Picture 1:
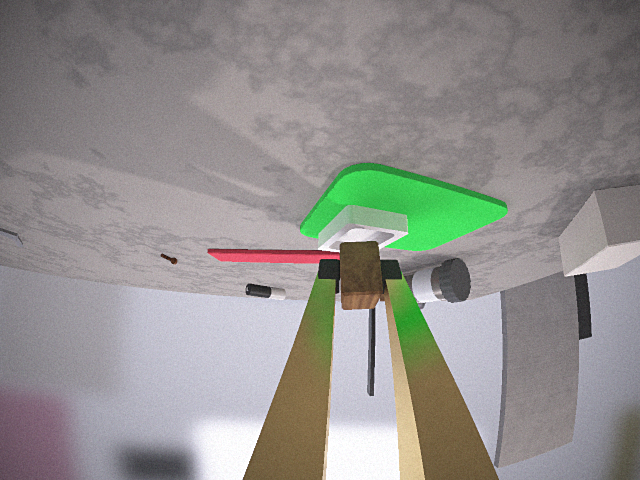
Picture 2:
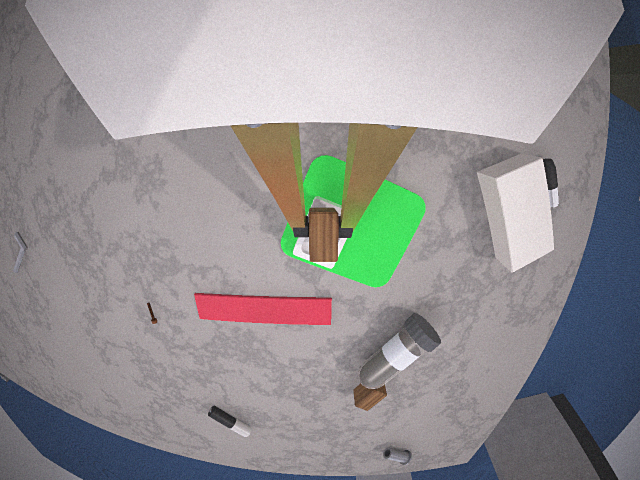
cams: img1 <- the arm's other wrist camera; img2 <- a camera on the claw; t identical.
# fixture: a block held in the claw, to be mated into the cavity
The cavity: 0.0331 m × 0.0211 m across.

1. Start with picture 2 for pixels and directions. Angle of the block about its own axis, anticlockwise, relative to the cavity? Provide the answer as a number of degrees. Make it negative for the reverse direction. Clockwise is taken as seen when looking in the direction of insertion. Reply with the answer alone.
22

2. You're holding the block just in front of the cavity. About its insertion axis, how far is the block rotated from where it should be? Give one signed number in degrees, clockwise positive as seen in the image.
-22°

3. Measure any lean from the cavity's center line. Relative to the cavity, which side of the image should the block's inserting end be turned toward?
Right

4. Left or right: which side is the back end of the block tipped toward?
Right

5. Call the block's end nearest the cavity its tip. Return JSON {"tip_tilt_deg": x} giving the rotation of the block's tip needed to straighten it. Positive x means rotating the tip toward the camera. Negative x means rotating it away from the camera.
{"tip_tilt_deg": 8}

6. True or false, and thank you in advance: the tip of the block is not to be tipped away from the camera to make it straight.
True

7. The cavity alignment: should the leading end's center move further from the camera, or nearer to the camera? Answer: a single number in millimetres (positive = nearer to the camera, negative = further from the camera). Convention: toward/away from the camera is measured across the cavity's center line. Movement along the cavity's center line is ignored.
-6
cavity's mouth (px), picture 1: (359, 241)
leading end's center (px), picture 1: (357, 254)
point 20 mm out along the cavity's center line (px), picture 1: (359, 284)
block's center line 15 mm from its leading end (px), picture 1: (359, 287)
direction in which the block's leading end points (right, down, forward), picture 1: [-0.02, -0.90, 0.43]
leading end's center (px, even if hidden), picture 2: (321, 230)
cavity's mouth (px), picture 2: (324, 235)
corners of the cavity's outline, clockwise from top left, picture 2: (318, 205), (349, 218), (329, 262), (299, 251)
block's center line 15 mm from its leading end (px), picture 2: (323, 235)
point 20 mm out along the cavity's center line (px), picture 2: (324, 246)
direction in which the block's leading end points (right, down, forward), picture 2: [-0.05, -0.22, 0.97]
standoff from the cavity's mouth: 7 mm
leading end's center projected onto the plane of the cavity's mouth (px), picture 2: (321, 226)
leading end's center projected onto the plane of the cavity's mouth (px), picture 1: (357, 238)
